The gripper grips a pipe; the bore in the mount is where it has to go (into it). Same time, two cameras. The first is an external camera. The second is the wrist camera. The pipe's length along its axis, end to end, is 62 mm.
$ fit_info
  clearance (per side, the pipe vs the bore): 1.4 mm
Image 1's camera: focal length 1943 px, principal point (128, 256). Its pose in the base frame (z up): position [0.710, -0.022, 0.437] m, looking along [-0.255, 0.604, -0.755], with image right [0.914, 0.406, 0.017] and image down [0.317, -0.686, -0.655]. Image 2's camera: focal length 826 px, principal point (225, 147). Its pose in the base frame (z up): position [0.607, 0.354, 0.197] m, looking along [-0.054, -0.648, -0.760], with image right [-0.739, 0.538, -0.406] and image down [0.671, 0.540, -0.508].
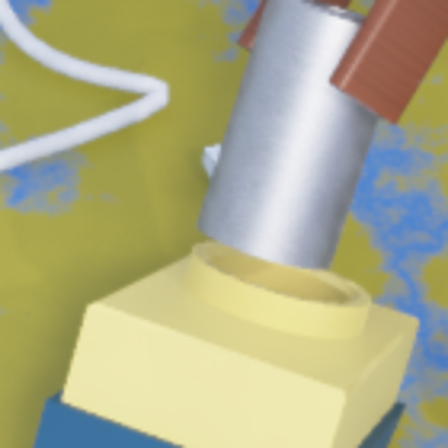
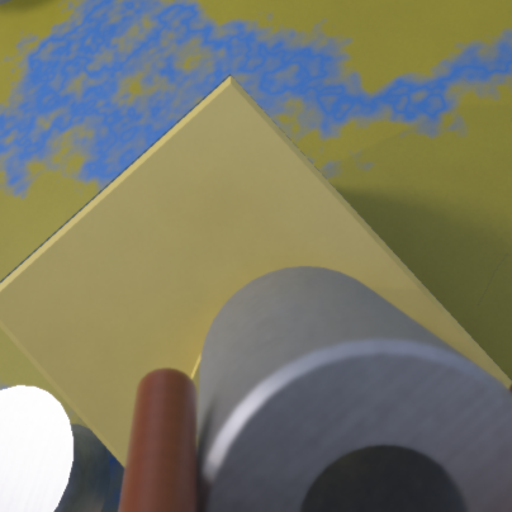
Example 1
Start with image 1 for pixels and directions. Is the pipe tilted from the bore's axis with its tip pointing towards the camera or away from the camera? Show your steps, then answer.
If it were straight, the pipe would be seen about 78° from end-on
It's seen about 80° from end-on
Its tail end leans 80 - 78 = 2° away from the camera, so its tip points towards the camera
Answer: towards
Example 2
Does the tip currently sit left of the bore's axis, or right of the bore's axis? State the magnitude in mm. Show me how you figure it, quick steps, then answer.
Tip at (263, 245), bore at (281, 273)
Gap along the axis ≈ 7.6 mm
Pushed straight in, it lands at (254, 273)
Its miss has a component of 26.0 px left
Scale that way ≈ 3.9 px/mm
Offset = 26.0 / 3.9 = 6.7 mm
Answer: left, 6.7 mm
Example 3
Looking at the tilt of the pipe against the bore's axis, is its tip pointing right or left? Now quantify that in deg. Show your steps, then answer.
Tip at (263, 245)
50 mm back along its center line: (324, 57)
If it were straight, that would be at (319, 56)
The difference has a component of 4.9 px right
At about 4.04 px/mm, that's 4.9 / 4.04 = 1.2 mm
Its tail end leans asin(1.2 / 50) = 1° that way, so its tip points left
Answer: left, 1 deg
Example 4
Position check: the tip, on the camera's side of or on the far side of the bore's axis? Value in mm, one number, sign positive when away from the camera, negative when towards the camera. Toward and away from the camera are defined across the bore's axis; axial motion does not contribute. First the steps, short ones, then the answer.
Image 1: tip at (263, 245), bore at (281, 273)
Image 2: tip at (305, 372), bore at (320, 425)
Let g be the gap along the axis, d the offset away from image 1's camera, and s the offset to the right in image 1
s ≈ -6.6 mm
In image 1 it looks 5.5 mm out along the axis: 0.98 g + 0.21 d = 5.5
In image 2 it looks -8.7 mm out along the axis: 0.28 g + 0.85 d + 0.46 s = -8.7
Solving: g = 7.6 mm, d = -9.2 mm
Answer: -9.2
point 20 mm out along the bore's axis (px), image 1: (303, 200)
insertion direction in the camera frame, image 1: [-0.26, 0.94, 0.23]
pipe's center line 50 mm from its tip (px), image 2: (360, 484)
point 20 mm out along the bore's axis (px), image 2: (336, 460)
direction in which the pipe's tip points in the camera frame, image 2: [-0.02, 0.03, 1.00]
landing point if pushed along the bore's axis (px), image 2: (300, 363)
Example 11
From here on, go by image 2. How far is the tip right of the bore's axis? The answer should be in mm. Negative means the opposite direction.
-3.4
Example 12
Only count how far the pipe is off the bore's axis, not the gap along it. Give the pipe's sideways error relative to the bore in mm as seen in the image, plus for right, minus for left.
-3.4 mm
